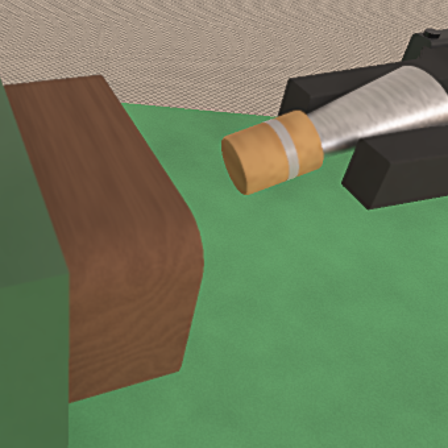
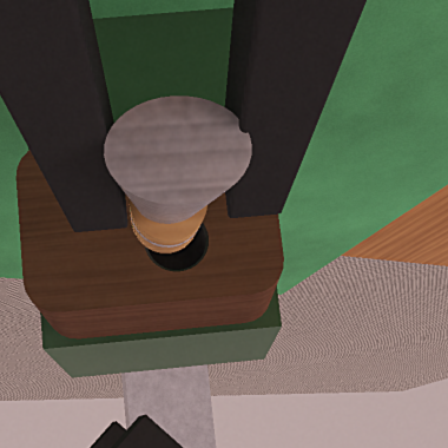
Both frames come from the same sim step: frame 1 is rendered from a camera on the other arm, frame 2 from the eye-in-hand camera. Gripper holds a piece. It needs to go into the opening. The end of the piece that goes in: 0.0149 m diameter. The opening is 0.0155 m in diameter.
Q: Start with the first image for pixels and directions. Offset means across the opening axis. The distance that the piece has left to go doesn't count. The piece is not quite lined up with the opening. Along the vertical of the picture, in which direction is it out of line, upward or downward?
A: Upward
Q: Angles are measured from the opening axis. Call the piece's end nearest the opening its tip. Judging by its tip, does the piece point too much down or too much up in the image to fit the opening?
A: down
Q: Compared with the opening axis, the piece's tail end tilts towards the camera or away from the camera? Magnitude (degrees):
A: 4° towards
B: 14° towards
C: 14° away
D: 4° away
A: B
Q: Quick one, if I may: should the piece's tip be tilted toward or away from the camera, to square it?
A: Toward
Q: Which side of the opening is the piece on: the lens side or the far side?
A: the lens side
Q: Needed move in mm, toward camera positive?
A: -1.9 mm
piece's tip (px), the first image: (233, 166)
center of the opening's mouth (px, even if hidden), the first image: (144, 207)
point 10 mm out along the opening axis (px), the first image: (184, 200)
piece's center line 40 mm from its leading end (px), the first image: (386, 110)
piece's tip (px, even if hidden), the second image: (164, 218)
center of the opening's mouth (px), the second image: (176, 240)
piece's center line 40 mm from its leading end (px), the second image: (174, 169)
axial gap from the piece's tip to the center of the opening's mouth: 23.3 mm
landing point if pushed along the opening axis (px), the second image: (168, 261)
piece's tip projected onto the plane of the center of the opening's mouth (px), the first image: (142, 182)
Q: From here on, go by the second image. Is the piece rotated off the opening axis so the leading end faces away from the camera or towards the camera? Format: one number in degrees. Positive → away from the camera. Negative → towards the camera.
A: 17
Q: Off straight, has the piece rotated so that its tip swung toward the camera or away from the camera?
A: Away from the camera
